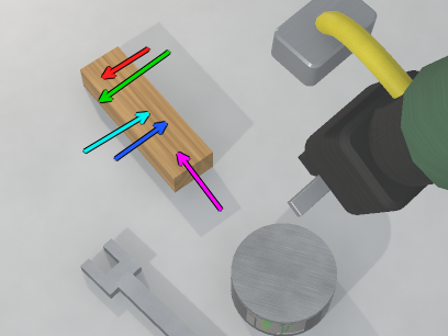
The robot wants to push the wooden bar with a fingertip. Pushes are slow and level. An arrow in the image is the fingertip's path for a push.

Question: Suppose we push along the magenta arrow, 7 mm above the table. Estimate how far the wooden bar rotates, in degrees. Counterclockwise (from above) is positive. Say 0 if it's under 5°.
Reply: 0
